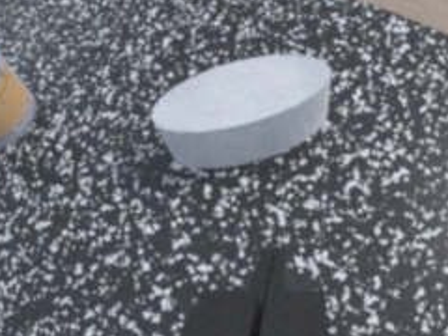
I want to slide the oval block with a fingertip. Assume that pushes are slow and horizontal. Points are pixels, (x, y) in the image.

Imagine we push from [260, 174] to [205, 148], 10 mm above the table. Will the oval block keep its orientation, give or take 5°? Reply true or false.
false
